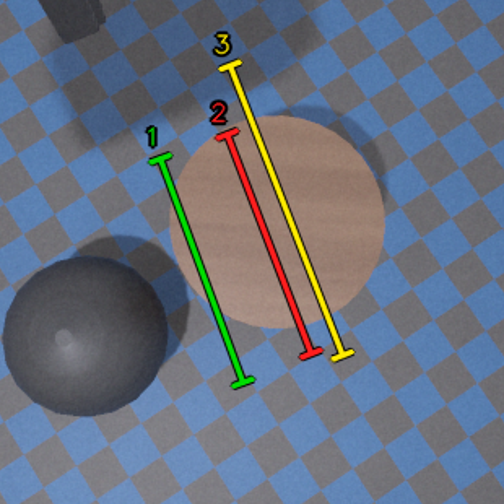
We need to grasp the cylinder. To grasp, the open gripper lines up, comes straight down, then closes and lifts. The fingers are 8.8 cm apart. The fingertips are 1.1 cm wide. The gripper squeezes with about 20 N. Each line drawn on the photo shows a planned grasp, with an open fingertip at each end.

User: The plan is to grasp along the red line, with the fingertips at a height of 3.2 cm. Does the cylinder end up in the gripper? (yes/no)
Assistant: yes
